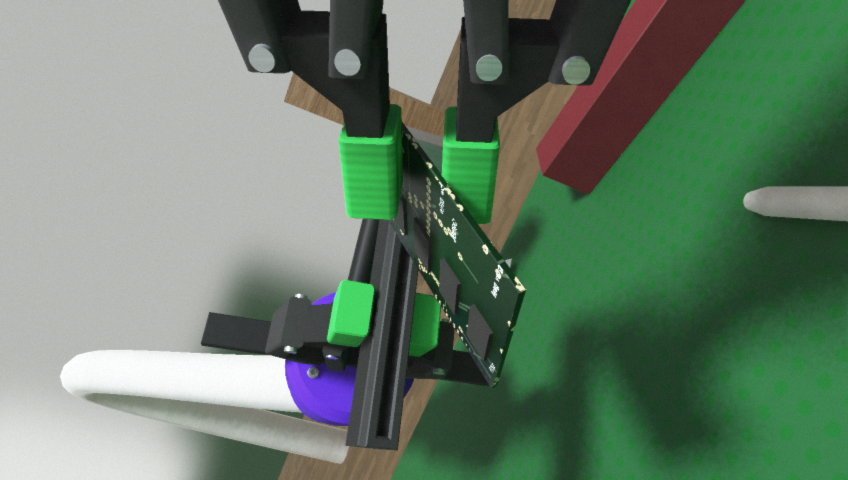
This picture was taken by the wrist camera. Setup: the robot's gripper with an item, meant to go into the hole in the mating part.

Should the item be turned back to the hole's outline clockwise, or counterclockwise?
clockwise
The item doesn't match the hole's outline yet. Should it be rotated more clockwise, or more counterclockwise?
It should be rotated more clockwise.
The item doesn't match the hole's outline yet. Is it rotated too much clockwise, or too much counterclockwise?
It's rotated too much counterclockwise.
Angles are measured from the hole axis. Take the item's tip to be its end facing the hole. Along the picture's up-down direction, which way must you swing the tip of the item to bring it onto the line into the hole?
Upward
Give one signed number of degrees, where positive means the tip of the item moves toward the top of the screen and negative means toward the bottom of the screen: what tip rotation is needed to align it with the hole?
15
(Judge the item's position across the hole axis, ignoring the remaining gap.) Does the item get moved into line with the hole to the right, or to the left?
left
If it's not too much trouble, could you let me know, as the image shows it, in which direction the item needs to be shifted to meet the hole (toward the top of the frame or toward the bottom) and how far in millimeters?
Toward the bottom of the frame, 5 mm
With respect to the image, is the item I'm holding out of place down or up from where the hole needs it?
up
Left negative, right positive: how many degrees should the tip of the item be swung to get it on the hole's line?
-21°
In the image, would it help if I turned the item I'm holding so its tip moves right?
No
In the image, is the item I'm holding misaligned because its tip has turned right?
Yes
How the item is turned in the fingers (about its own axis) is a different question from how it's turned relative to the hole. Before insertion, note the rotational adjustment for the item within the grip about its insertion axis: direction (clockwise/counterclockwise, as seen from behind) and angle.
Clockwise, 31°
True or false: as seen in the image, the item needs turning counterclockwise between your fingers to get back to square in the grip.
False
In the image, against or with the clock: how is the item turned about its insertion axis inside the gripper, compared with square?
against the clock
